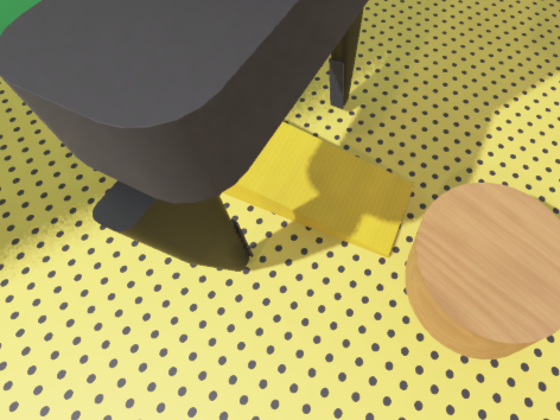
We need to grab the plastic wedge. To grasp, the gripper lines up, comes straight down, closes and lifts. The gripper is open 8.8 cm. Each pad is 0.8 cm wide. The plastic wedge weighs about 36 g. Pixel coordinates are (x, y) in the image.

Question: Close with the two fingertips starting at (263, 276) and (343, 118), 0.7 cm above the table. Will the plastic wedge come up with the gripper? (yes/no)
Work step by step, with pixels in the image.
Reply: Way in: clear.
The fingers overlap it by 0.6 cm from their tips.
Width at the pads: 3.8 cm
Once gripped, the pads press on it head-on.
Weight: about 36 g
Center of mass: (294, 174), 0.9 cm horizontally from the middle of where it's gripped
The pads can hold that.
Answer: yes
